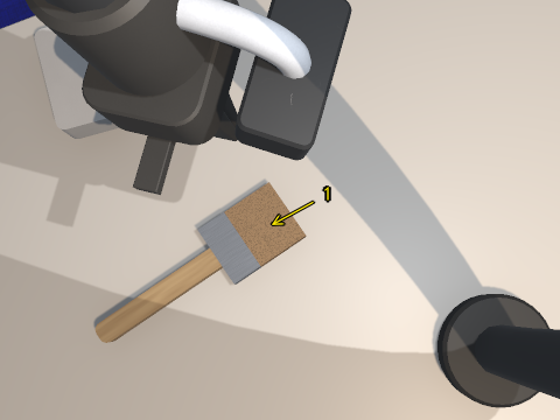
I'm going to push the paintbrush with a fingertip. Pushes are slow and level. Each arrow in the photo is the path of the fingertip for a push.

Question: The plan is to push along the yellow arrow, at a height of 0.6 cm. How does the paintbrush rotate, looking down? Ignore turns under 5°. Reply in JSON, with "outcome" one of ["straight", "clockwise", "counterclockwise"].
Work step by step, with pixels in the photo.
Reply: The push goes from (313, 202) to (273, 224).
In the photo, it goes mostly left.
The center of mass is at (217, 257).
The push's line passes through the center of mass.
Pushing left, through the center of mass, slides it with almost no turn.
Answer: {"outcome": "straight"}
